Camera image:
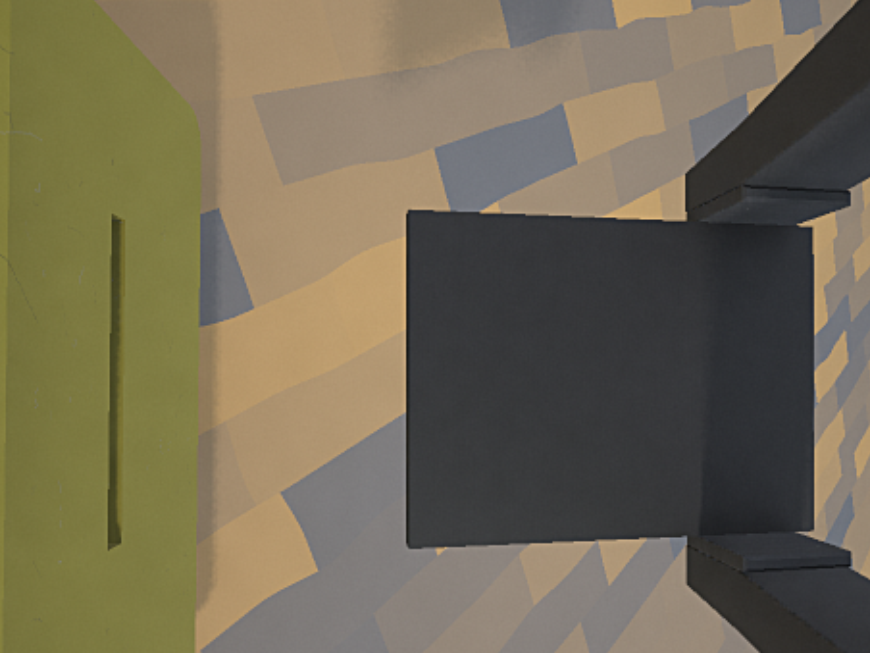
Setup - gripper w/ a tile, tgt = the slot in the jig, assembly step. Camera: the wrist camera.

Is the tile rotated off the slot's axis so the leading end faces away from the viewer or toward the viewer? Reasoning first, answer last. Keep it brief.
If it were straight, the tile would be seen about 88° from end-on
It's seen about 94° from end-on
Its back end leans 94 - 88 = 6° away from the viewer, so its leading end points toward the viewer
So: Toward

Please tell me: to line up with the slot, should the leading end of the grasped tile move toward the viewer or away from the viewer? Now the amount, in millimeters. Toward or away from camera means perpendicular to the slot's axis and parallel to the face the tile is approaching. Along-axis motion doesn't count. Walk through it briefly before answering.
Leading end at [406, 379], slot at [116, 381]
Gap along the axis ≈ 41.3 mm
Pushed straight in, it lands at [83, 375]
Its miss has a component of 33.6 px toward the viewer
Scale that way ≈ 3.03 px/mm
Offset = 33.6 / 3.03 = 11.1 mm
So: Away, 11.1 mm

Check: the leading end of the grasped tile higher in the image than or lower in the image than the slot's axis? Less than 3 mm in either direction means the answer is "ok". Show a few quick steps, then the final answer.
Leading end at [406, 379], slot at [116, 381]
Gap along the axis ≈ 41.3 mm
Pushed straight in, it lands at [83, 375]
Its miss has a component of 6.1 px toward the top of the picture
Scale that way ≈ 7.37 px/mm
Offset = 6.1 / 7.37 = 0.8 mm
So: ok

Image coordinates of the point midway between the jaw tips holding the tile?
[733, 378]

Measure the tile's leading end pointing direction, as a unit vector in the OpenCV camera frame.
[-0.98, 0.00, -0.21]

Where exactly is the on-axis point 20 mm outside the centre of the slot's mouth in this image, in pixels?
[261, 383]

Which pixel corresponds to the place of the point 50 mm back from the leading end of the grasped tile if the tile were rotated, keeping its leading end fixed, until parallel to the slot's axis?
[763, 383]

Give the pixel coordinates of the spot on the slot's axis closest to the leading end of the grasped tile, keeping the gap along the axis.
[409, 384]
